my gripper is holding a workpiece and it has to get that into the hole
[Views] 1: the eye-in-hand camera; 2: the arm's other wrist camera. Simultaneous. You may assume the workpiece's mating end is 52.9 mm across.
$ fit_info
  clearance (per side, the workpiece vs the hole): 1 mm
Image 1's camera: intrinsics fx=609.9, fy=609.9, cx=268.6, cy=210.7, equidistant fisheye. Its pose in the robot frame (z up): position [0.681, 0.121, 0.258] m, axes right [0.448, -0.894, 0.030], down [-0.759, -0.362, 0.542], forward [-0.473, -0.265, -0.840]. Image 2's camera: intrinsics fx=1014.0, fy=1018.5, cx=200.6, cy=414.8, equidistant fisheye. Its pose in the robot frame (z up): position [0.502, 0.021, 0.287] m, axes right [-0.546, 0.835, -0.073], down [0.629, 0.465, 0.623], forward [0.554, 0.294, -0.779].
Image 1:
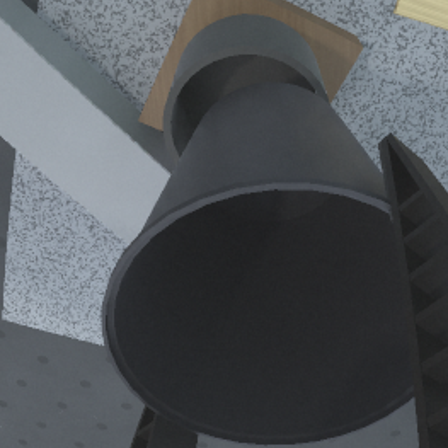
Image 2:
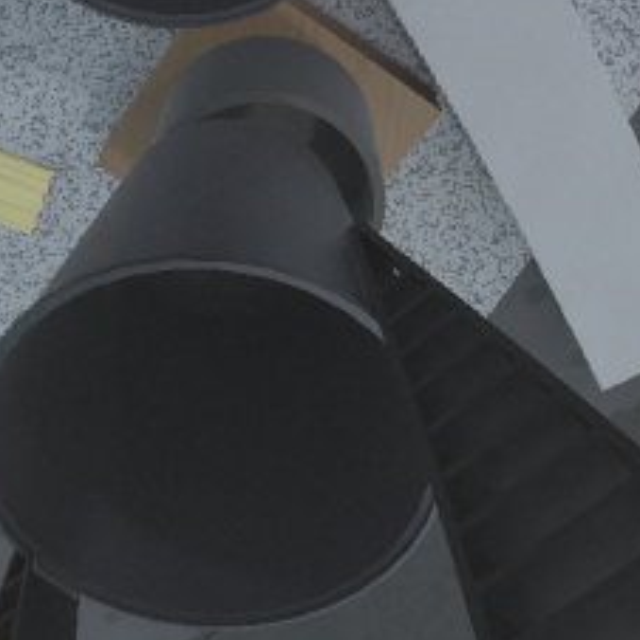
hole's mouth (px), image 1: [247, 127]
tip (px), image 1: [271, 156]
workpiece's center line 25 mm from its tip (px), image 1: [273, 195]
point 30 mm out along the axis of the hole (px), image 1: [247, 168]
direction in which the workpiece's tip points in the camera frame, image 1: [-0.03, -0.54, 0.84]
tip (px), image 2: [230, 224]
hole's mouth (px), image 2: [263, 205]
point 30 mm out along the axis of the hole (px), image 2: [260, 266]
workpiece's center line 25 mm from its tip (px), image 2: [224, 280]
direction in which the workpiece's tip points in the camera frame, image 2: [0.07, -0.62, 0.78]
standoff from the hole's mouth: 17.2 mm
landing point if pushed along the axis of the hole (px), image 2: [233, 191]
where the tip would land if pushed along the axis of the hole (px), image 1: [269, 134]

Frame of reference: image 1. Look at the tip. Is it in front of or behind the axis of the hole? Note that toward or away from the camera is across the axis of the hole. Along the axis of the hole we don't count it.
behind

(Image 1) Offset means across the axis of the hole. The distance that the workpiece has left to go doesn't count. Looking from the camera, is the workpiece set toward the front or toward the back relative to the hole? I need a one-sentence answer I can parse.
It is set toward the back.

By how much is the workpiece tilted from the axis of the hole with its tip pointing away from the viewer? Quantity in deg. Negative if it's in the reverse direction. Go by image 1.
0

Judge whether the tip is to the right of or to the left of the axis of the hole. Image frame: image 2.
left
